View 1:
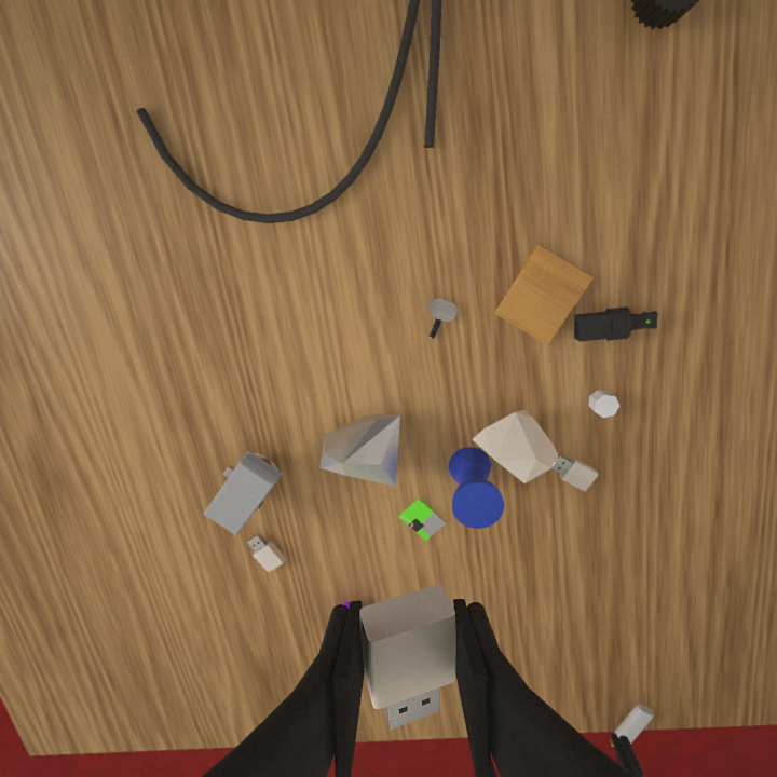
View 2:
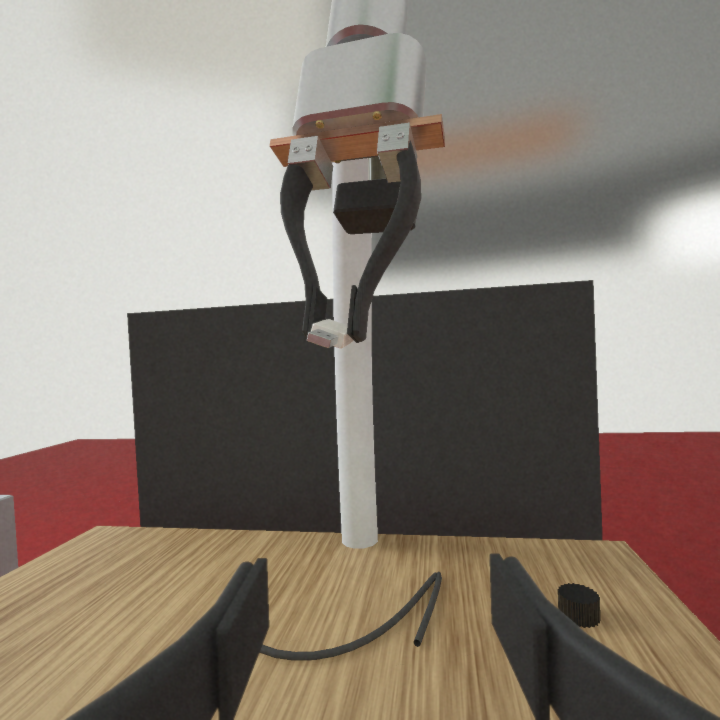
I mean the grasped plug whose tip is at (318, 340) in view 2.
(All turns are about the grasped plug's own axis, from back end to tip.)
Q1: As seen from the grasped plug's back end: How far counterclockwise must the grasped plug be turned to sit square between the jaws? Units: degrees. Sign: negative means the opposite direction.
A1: -18
